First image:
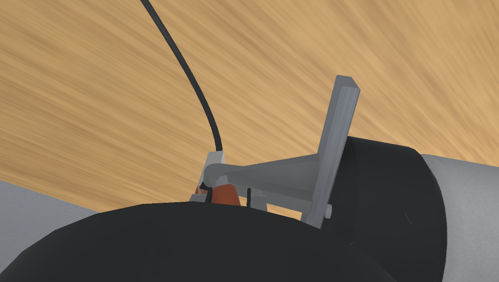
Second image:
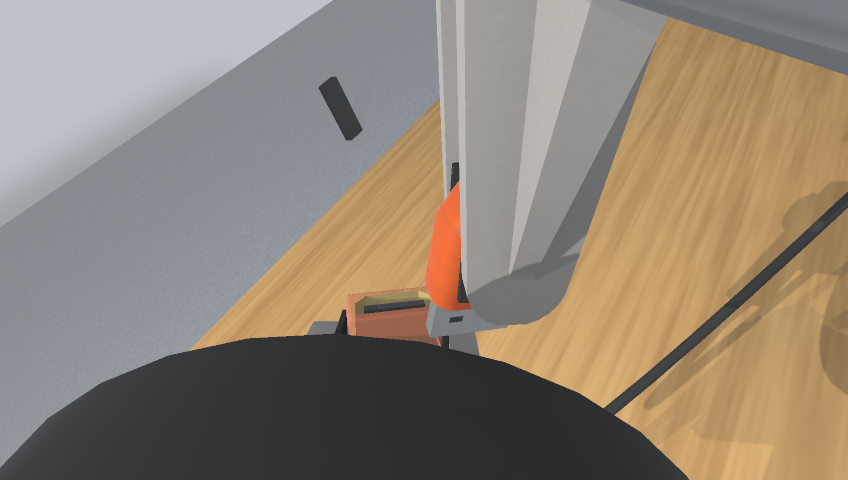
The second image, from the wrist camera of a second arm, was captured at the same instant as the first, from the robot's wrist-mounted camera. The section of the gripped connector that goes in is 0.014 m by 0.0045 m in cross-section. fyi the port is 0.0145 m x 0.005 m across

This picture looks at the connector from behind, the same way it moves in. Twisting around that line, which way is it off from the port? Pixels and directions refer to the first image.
Counterclockwise.
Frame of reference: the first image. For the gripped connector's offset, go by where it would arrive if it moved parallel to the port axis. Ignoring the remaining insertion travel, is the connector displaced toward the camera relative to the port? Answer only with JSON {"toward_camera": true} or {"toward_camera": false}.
{"toward_camera": true}
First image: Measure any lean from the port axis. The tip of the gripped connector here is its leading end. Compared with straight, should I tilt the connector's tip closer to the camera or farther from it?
Closer to the camera.
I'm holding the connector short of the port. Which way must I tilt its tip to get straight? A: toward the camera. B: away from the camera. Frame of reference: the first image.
A
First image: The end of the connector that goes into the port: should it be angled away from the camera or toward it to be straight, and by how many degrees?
Toward the camera, 6°
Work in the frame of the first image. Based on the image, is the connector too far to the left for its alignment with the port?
No
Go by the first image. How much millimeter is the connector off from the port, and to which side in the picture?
4.9 mm to the right
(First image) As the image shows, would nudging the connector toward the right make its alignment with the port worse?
Yes
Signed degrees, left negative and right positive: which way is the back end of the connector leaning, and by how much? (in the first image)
+9°
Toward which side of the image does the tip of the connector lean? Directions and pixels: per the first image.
Left
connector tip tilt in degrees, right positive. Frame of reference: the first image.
-9
